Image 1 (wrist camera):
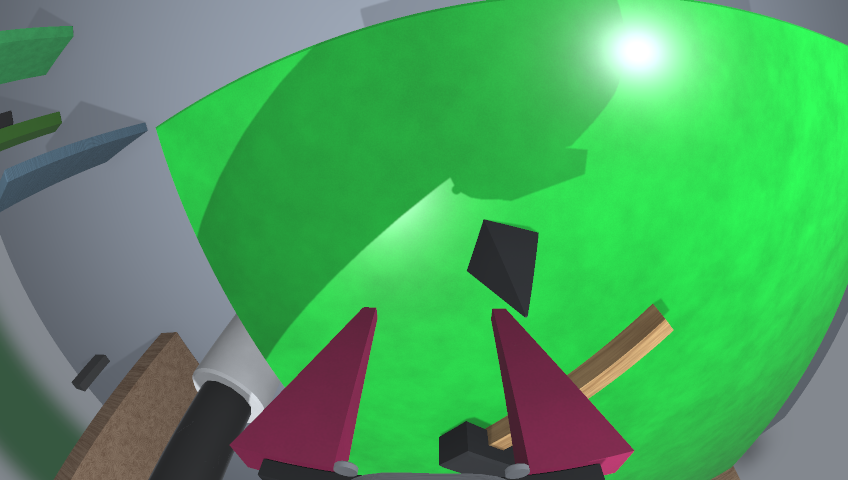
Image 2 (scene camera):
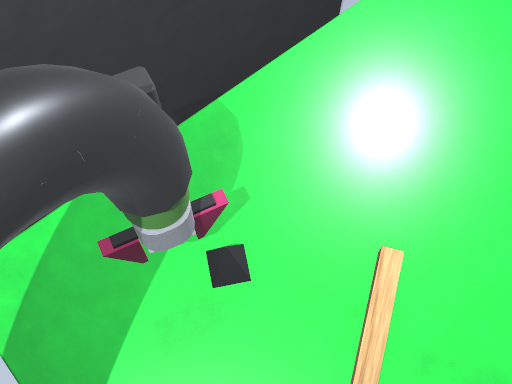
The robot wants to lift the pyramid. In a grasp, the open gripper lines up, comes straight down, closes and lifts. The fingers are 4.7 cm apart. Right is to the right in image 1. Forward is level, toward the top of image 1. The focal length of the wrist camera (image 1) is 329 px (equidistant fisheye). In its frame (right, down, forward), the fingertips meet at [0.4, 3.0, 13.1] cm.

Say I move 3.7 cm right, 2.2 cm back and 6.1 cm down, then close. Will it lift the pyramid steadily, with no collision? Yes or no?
Yes

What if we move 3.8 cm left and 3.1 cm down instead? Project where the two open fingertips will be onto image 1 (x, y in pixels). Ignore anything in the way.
[313, 271] and [404, 273]

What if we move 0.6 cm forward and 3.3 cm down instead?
[386, 259] and [483, 260]

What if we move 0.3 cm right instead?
[385, 312] and [499, 313]

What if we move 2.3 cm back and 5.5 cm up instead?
[361, 460] and [501, 462]
